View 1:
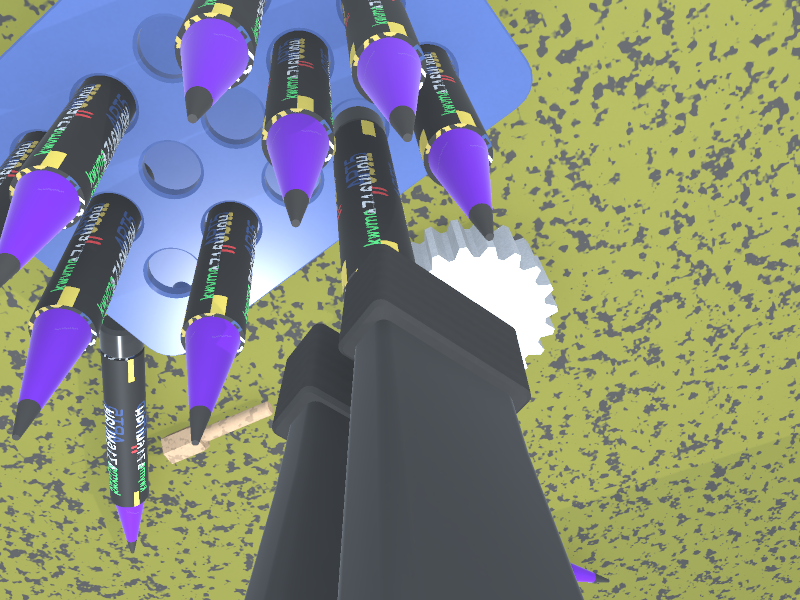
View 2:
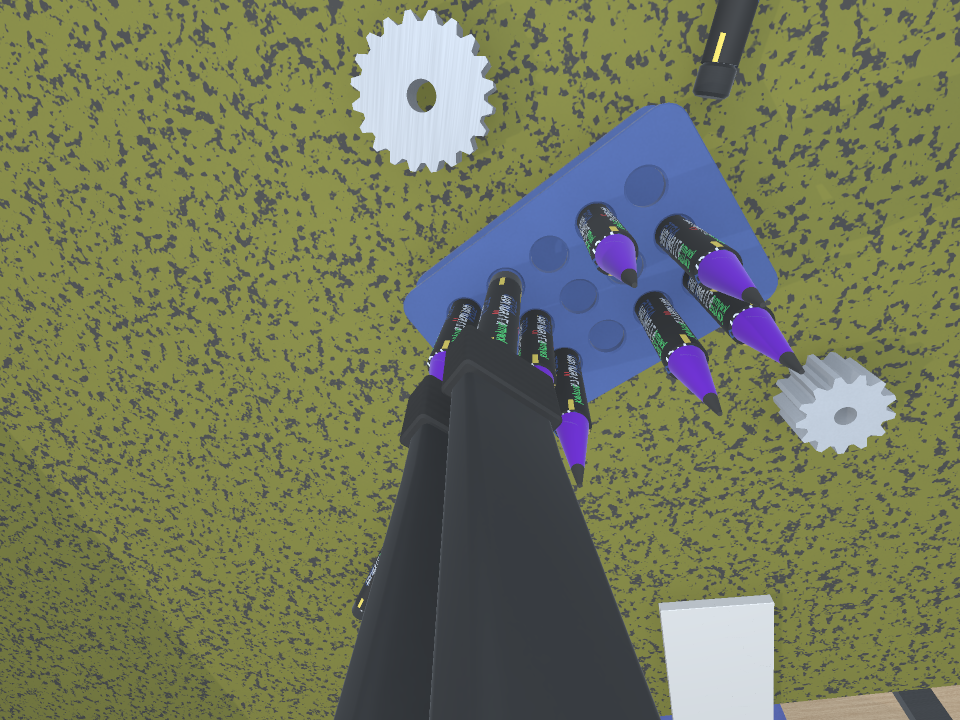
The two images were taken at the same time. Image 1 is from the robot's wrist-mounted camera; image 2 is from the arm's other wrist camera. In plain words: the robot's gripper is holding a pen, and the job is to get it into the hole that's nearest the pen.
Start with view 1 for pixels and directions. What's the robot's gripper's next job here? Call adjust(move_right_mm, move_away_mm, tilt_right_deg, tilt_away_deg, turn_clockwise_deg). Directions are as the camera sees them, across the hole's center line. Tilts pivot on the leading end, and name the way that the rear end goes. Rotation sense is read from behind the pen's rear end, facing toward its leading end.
adjust(0.0, -0.3, 0, 0, 0)
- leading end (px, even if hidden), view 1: [357, 130]
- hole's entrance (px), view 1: [357, 128]
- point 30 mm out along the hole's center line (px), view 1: [366, 193]
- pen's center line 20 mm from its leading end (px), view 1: [363, 170]
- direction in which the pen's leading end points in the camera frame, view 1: [-0.10, -0.54, 0.84]
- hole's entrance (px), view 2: [505, 286]
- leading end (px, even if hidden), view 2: [505, 286]
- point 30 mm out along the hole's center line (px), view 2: [500, 318]
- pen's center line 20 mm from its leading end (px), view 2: [502, 306]
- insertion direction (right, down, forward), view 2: [0.09, -0.42, 0.90]
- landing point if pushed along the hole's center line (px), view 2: [505, 285]
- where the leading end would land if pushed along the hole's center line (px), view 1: [357, 130]
